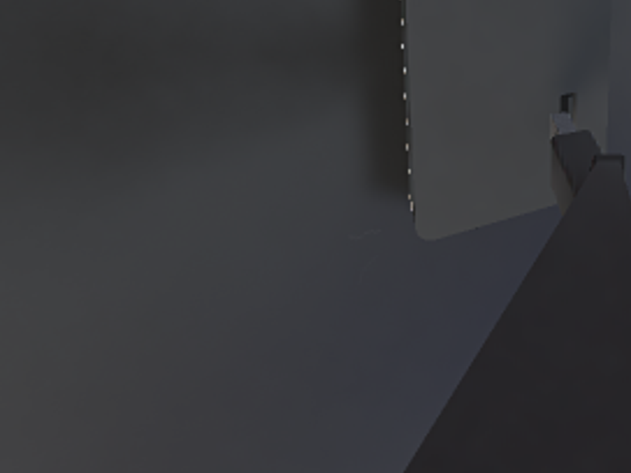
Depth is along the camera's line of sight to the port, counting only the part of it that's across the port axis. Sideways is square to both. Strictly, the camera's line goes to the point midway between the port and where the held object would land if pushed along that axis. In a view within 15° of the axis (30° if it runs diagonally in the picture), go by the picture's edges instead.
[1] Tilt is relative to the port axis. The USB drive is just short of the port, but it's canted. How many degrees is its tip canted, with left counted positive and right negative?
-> -5°

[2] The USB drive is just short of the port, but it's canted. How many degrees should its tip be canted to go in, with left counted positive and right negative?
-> +5°

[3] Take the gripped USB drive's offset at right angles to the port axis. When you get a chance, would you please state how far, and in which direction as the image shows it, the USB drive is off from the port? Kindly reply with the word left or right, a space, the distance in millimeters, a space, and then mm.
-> left 5.0 mm

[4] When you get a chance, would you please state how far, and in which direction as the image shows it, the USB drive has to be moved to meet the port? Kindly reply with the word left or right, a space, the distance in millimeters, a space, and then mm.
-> right 5.0 mm
